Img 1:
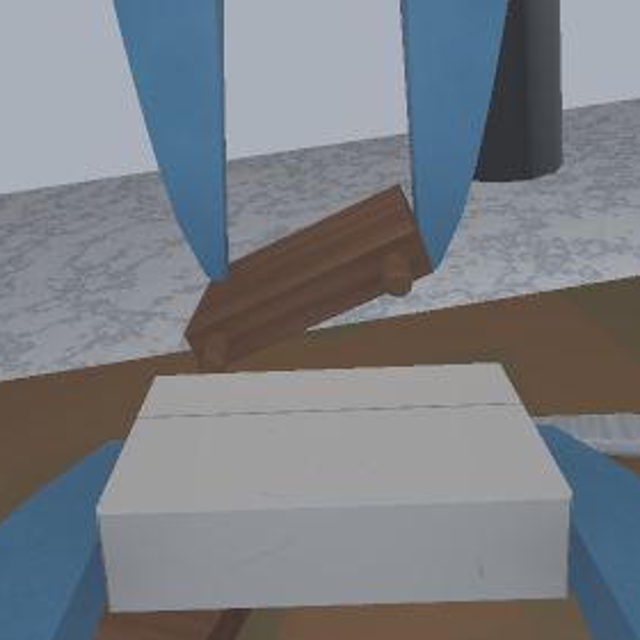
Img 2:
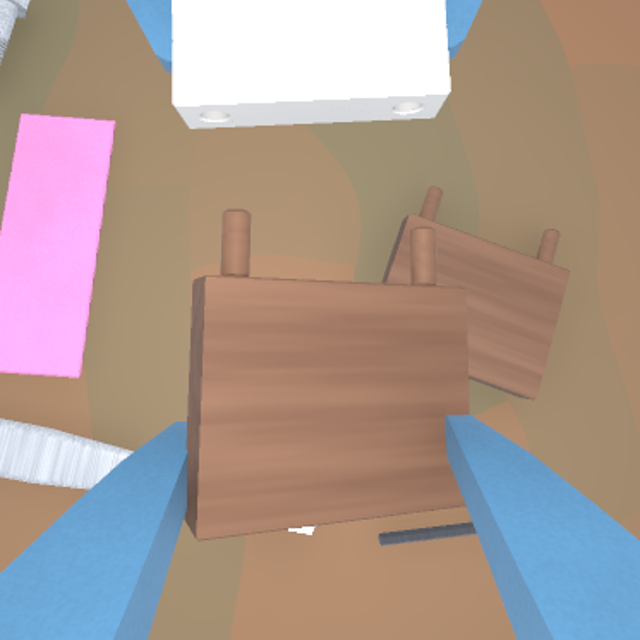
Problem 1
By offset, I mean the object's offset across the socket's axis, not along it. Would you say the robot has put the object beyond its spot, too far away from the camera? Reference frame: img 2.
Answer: No
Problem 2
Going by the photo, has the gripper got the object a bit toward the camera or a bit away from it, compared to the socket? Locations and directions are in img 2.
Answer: A bit toward the camera, 4.2 mm.
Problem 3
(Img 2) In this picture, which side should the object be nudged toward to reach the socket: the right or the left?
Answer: It should be nudged toward the left.
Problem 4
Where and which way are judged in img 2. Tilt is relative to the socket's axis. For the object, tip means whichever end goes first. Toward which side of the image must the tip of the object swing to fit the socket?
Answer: Left
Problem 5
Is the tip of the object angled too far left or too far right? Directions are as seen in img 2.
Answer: Too far right
